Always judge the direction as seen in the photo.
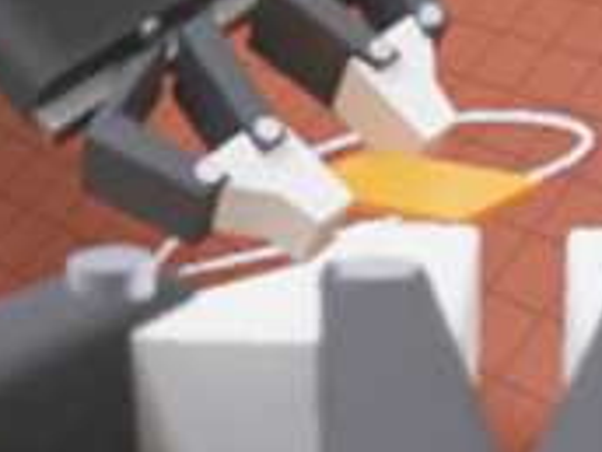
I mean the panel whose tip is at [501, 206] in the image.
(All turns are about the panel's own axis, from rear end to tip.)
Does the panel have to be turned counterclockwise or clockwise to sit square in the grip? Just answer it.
counterclockwise
